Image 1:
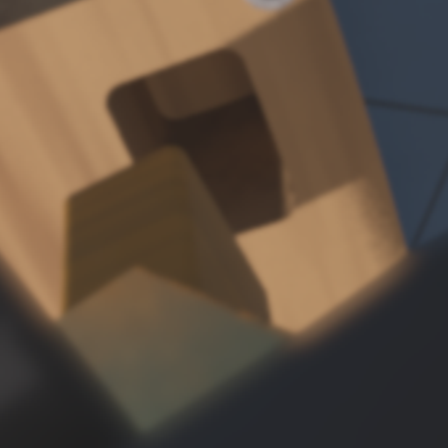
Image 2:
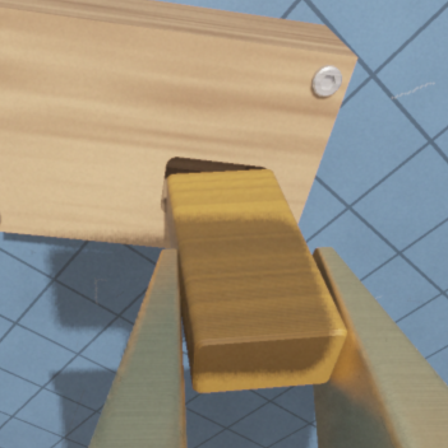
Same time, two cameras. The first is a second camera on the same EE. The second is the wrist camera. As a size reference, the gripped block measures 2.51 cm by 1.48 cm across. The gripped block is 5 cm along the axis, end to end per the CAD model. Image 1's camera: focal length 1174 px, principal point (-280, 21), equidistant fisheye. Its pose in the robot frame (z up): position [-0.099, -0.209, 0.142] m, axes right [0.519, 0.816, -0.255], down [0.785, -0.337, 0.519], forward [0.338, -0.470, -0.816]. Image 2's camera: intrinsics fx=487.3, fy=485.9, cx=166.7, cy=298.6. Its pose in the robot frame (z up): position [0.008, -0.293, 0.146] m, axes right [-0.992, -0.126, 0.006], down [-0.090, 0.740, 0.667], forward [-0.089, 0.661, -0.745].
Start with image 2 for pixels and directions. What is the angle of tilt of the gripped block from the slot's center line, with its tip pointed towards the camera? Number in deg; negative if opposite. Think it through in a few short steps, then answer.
If it were straight, the gripped block would be seen about 31° from end-on
It's seen about 35° from end-on
Its back end leans 35 - 31 = 4° farther from the camera, so its tip points closer to the camera
Answer: 4

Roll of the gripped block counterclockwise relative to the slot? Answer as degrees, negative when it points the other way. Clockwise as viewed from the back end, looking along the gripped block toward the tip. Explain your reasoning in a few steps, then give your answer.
Across its tip, its midline runs from (169, 200) to (266, 194)
Matched to the slot, that would run from (169, 194) to (265, 200)
So it's rolled about 8° counterclockwise
Answer: 8

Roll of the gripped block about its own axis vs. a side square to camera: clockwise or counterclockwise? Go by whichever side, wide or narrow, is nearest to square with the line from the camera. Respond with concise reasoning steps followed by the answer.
Across its tip, its midline runs from (169, 200) to (266, 194)
Square to the camera, that would run from (171, 212) to (266, 181)
So it's rolled about 18° clockwise
Answer: Clockwise

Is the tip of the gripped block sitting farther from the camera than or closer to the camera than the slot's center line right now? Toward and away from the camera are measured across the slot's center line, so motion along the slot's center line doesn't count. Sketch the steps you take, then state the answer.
Image 2: tip at (218, 197), slot at (213, 191)
Image 1: tip at (169, 248), slot at (205, 155)
Let g be the gap along the axis, d the offset away from image 2's camera, and s the offset to the right in image 2
s ≈ 0.9 mm
In image 2 it looks 1.6 mm out along the axis: 0.5 g + 0.87 d - 0.01 s = 1.6
In image 1 it looks 9.8 mm out along the axis: 0.62 g - 0.42 d - 0.67 s = 9.8
Solving: g = 13.0 mm, d = -5.6 mm
Answer: Closer

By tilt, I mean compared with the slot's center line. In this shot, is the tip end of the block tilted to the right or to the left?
It's tilted to the left.

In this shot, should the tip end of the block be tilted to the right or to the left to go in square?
It should be tilted to the right.
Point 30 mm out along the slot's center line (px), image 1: (223, 340)
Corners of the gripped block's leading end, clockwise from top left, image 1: (66, 198), (174, 144), (263, 295), (162, 341)
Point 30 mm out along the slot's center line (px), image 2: (224, 258)
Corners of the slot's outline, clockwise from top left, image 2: (167, 155), (272, 167), (256, 223), (159, 213)
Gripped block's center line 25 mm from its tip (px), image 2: (238, 266)
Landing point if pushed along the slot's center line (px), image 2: (214, 171)
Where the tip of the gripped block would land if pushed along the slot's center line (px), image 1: (164, 175)
